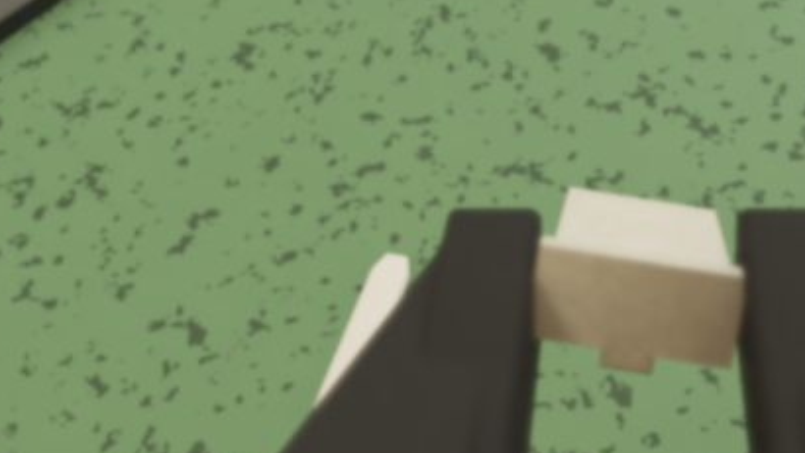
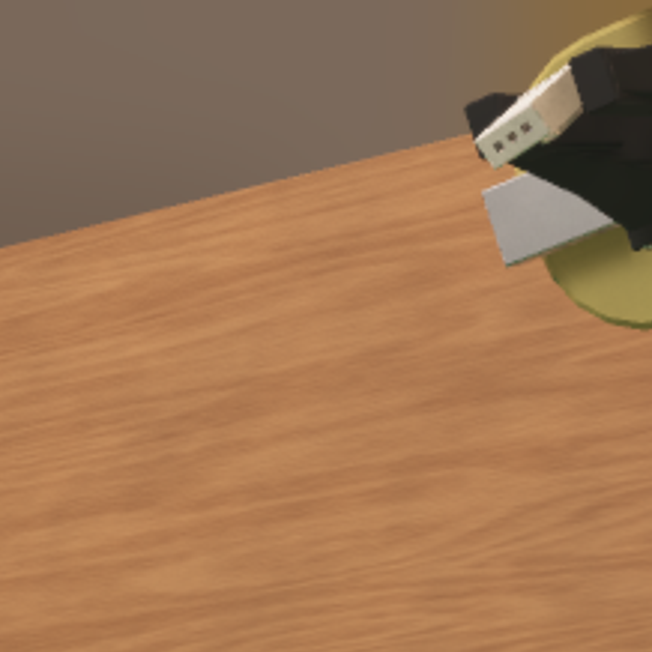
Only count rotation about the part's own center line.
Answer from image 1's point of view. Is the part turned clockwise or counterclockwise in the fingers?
clockwise
